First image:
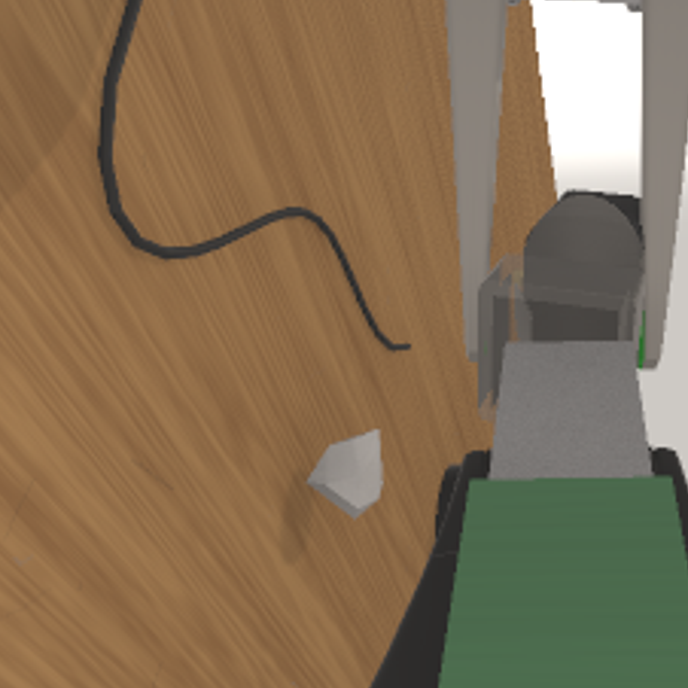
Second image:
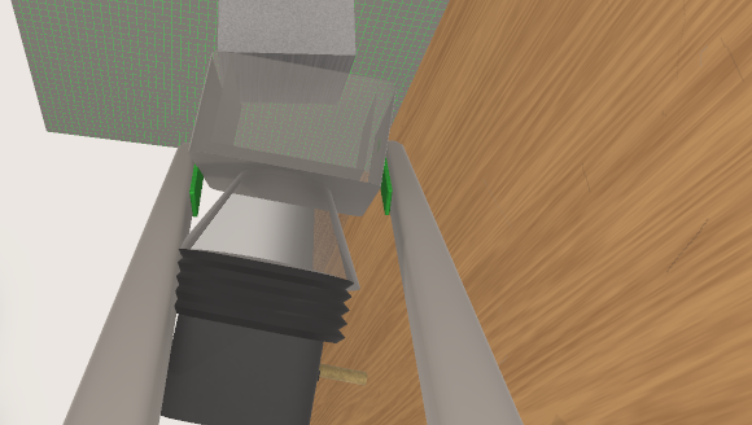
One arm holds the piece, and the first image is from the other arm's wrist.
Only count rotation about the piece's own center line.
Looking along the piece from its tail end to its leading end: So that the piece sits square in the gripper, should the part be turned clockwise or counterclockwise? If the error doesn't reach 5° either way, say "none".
none
